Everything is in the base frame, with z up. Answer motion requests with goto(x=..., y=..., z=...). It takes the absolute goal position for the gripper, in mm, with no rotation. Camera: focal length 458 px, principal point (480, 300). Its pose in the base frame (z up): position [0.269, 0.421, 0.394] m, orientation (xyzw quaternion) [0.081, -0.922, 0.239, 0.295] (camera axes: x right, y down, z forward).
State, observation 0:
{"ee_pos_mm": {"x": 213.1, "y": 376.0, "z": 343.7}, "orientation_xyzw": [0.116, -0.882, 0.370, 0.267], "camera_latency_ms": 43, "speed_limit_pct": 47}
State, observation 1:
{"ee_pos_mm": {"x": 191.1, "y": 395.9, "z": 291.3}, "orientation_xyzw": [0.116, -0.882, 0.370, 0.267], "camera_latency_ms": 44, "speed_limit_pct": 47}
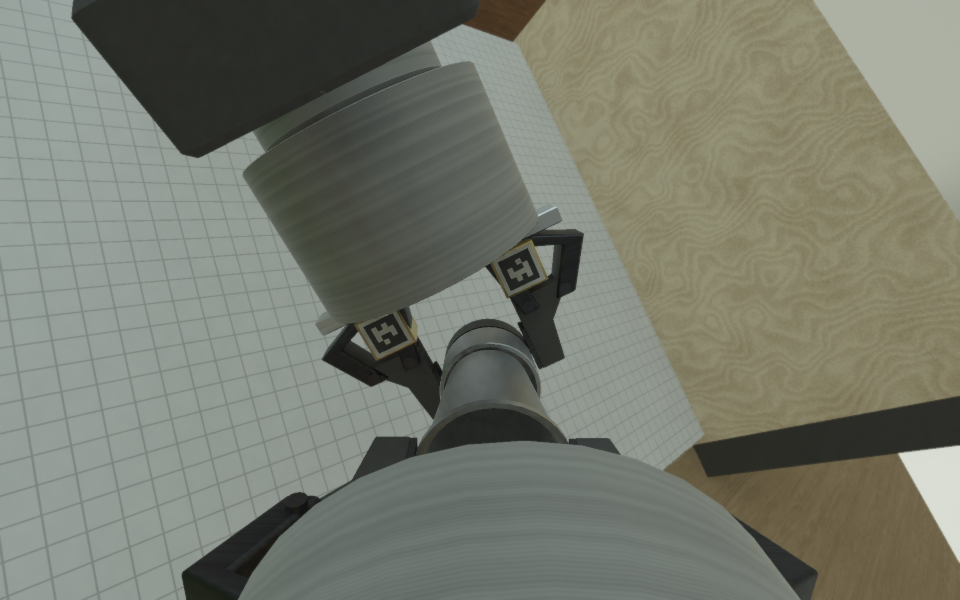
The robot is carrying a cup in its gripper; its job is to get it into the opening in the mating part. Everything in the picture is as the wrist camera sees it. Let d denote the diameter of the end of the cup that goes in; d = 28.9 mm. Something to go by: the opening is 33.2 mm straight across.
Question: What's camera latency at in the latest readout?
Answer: 44 ms

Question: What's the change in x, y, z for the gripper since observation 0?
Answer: {"x": -22.0, "y": 19.9, "z": -52.4}

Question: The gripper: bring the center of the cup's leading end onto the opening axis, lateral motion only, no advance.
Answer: goto(x=189.7, y=397.4, z=290.7)

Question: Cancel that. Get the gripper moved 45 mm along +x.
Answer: goto(x=236.1, y=395.9, z=291.3)
